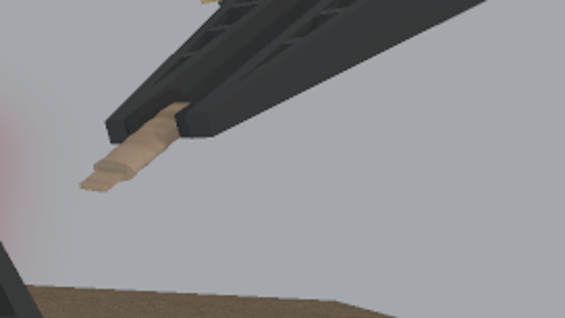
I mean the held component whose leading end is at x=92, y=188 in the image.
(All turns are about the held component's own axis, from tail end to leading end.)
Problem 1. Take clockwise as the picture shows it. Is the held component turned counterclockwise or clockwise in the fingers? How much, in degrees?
clockwise, 13 deg
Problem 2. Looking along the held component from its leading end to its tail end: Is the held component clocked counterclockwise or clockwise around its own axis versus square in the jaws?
clockwise
